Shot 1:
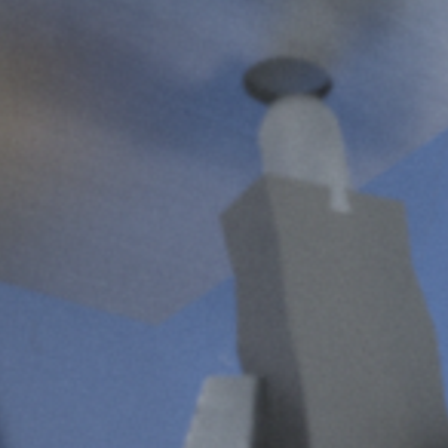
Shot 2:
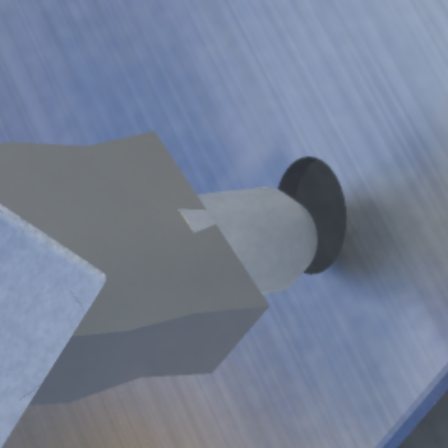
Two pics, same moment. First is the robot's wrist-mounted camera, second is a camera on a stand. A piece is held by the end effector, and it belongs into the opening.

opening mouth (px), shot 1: [287, 84]
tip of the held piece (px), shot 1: [294, 110]
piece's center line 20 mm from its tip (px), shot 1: [322, 255]
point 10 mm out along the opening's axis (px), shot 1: [284, 152]
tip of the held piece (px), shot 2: [289, 236]
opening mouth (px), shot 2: [309, 215]
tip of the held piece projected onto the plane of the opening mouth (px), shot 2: [313, 235]
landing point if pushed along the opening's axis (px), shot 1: [295, 92]
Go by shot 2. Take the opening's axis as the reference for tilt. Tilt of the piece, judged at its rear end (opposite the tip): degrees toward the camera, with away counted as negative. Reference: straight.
10°
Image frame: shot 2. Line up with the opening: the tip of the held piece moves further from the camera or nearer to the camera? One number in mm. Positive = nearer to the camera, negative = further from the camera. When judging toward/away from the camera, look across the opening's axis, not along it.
0
